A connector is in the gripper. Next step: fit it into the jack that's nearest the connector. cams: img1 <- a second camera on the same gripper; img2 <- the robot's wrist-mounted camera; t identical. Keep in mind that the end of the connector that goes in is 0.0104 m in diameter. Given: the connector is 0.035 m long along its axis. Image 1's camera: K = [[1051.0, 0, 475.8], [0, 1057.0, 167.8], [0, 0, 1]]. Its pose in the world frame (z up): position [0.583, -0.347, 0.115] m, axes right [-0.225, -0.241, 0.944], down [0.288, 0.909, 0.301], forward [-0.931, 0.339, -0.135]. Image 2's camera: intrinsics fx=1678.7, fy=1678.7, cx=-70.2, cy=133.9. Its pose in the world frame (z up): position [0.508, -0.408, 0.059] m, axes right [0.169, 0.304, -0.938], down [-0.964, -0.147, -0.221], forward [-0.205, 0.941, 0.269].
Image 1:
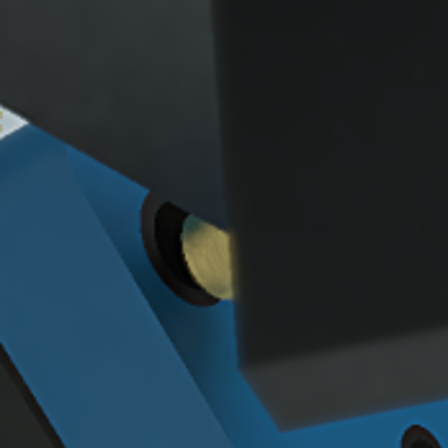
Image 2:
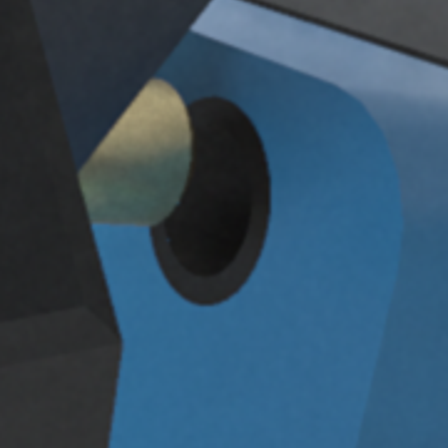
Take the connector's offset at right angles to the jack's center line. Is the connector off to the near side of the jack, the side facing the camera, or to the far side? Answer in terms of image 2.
far

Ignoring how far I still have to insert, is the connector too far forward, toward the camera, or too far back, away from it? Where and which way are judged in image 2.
It's too far back.

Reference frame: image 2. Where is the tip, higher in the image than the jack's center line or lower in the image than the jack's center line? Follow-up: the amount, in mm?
higher, 3 mm

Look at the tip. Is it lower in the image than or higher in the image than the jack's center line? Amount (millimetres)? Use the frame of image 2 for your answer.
higher, 3 mm
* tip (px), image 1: (204, 259)
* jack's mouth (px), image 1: (187, 244)
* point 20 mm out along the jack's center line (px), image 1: (331, 175)
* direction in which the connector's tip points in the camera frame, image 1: [-0.86, 0.39, 0.33]
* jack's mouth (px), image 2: (206, 200)
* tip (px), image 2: (166, 153)
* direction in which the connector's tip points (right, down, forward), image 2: [0.90, 0.06, 0.44]
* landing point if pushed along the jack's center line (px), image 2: (198, 155)
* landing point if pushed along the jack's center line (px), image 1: (184, 269)

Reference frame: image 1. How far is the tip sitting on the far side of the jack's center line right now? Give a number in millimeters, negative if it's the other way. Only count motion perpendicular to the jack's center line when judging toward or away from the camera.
-2

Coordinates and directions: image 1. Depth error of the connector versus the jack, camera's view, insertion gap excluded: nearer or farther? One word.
nearer
